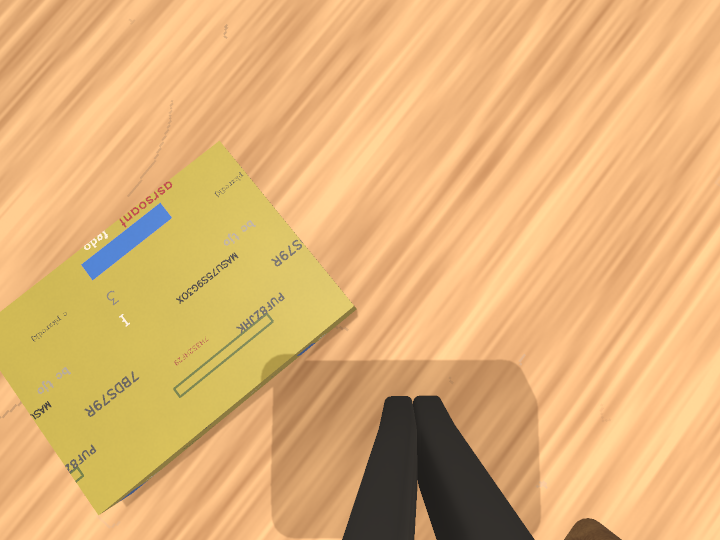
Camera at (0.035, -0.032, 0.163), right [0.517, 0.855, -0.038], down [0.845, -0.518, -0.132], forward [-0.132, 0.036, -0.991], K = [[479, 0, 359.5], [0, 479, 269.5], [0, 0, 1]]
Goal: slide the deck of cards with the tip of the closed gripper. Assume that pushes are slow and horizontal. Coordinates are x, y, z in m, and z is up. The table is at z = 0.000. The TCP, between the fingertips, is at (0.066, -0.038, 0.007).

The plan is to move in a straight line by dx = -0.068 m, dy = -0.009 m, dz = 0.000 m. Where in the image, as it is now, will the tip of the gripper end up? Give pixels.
(280, 260)

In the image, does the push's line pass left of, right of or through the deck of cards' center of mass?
Right of it

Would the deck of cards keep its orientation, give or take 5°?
No
